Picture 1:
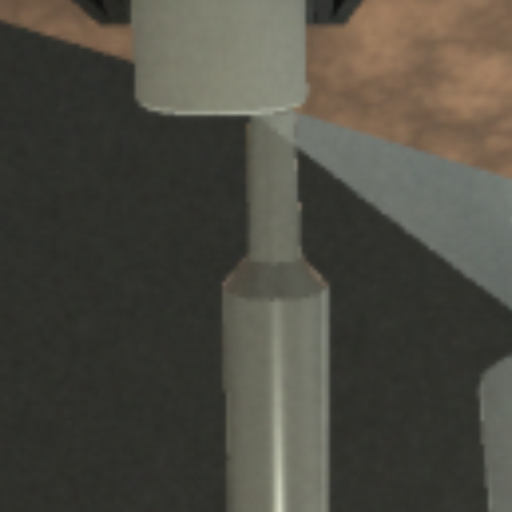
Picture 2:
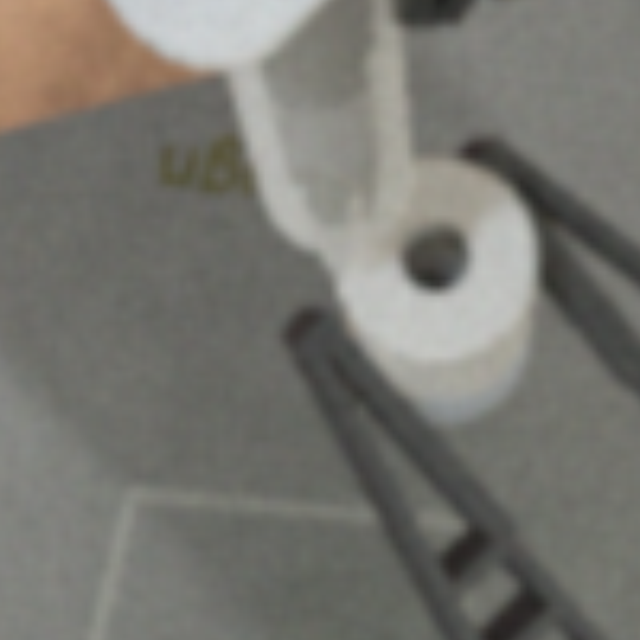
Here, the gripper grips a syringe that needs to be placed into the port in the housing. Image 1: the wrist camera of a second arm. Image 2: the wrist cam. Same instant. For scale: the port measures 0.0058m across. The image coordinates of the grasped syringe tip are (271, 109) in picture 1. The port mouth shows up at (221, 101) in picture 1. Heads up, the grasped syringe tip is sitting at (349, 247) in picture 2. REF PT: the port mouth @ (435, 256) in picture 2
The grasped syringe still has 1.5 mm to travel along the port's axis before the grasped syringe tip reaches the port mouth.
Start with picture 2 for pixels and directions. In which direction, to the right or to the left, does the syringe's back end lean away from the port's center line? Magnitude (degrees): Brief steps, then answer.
Tip at (349, 247)
30 mm back along its center line: (325, 115)
If it were straight, that would be at (325, 115)
The difference has a component of 0.0 px to the right
At about 15.44 px/mm, that's 0.0 / 15.44 = 0.0 mm
Its back end leans asin(0.0 / 30) = 0° that way
So: 0°
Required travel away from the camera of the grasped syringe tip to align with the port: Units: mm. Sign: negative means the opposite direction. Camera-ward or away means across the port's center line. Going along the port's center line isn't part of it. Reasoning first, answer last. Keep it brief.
Picture 2: tip at (349, 247), port at (435, 256)
Picture 1: tip at (271, 109), port at (221, 101)
Let g be the gap along the axis, d the offset away from picture 2's camera, and s the offset to the right in picture 2
s ≈ -6.5 mm
In picture 2 it looks 1.1 mm out along the axis: 0.27 g + 0.96 d + 0.06 s = 1.1
In picture 1 it looks 0.7 mm out along the axis: 0.99 g - 0.13 d + 0.09 s = 0.7
Solving: g = 1.4 mm, d = 1.1 mm
So: -1.1
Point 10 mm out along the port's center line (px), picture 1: (224, 211)
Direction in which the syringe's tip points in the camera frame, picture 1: [0.00, -0.89, -0.45]
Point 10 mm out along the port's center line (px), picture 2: (432, 218)
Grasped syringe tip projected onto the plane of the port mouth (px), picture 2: (350, 252)
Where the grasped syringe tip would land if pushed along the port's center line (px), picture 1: (271, 93)
